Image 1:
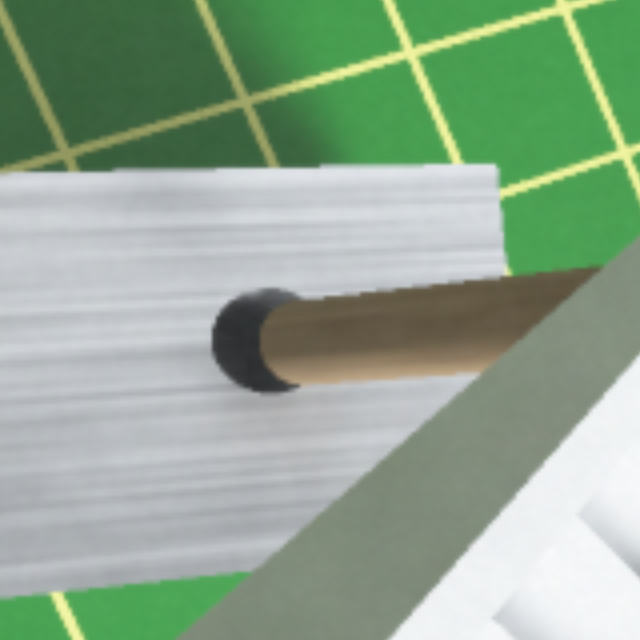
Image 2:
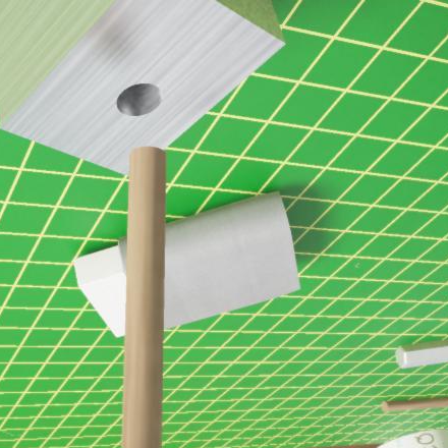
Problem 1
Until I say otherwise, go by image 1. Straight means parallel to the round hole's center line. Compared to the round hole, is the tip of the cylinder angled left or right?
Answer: Left.
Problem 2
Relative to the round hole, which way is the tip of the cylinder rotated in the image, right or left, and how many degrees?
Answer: Left, 16.1 degrees
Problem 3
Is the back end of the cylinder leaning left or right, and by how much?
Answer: Right, 16.1°
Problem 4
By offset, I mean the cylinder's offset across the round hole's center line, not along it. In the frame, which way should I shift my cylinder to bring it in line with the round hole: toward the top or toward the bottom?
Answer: top
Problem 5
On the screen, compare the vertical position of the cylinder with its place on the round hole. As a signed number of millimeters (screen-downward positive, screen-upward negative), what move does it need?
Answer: -0.7 mm
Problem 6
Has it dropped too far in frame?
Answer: Yes
